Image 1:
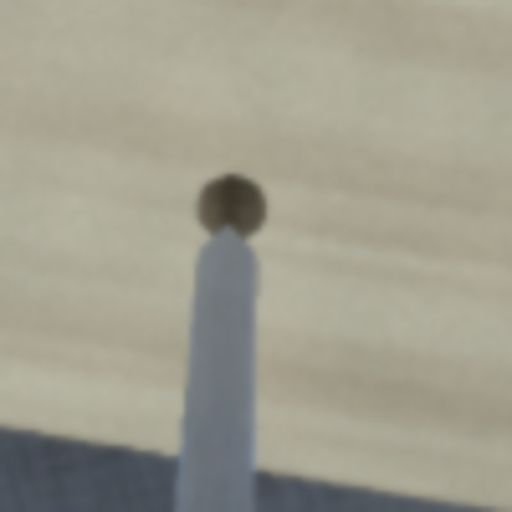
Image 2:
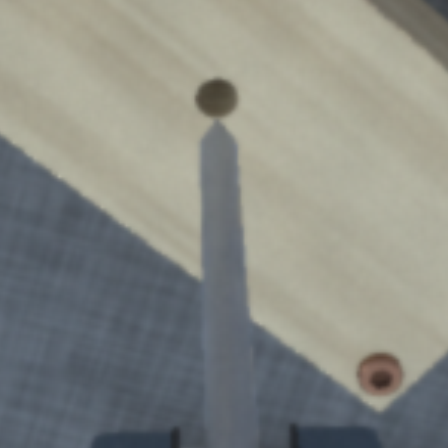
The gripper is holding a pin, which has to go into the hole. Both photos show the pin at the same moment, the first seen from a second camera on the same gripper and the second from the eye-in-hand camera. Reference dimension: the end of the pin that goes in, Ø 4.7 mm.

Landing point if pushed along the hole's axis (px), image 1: (229, 202)
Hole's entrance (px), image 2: (217, 98)
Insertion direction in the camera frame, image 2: [-0.02, -0.43, 0.90]
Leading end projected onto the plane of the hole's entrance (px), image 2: (216, 102)
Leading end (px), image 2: (217, 121)
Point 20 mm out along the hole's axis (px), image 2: (220, 168)
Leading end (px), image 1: (228, 229)
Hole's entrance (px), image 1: (231, 208)
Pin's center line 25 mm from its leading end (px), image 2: (221, 219)
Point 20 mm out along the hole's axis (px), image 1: (227, 307)
